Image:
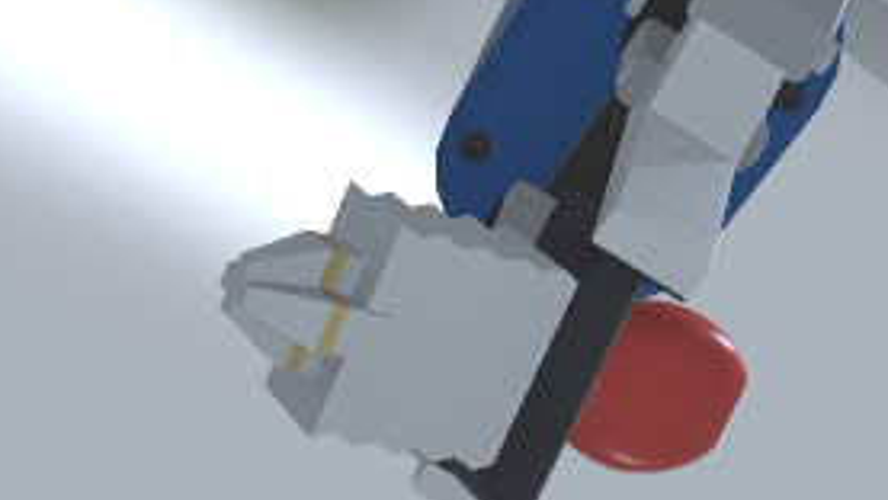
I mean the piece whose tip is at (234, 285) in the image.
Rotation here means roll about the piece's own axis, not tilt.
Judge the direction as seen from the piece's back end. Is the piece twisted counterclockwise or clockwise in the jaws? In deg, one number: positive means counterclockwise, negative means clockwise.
-22
